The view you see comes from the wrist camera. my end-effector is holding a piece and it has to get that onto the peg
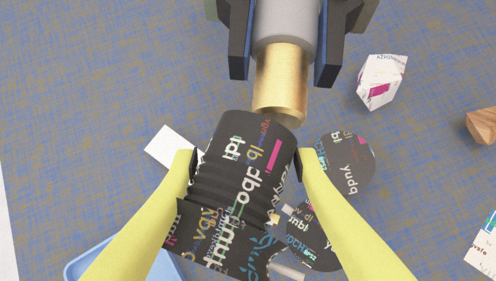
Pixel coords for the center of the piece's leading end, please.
(259, 131)

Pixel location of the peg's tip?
(278, 122)

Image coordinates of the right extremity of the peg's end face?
(301, 124)

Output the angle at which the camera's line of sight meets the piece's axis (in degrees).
69°

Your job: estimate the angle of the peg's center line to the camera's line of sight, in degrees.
67°

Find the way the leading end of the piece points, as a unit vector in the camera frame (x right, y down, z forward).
[0.36, -0.87, 0.32]

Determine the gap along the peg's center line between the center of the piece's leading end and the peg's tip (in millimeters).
7.3 mm

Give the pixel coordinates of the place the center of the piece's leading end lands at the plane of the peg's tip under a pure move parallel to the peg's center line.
(260, 115)

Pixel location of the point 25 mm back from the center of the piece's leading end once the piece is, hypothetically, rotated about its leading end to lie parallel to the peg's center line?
(253, 188)

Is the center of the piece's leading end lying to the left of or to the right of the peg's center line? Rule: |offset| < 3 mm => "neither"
Left

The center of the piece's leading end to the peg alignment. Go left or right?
Right

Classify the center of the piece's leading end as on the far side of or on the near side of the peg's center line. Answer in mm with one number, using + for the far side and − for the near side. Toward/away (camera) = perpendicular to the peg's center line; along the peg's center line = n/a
-6.0

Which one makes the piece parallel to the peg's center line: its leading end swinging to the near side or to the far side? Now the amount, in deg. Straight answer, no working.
Near side, 1°

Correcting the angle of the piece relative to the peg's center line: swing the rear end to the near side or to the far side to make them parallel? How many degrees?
Far side, 1°

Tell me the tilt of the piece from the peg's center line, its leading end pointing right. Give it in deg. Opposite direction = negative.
+15
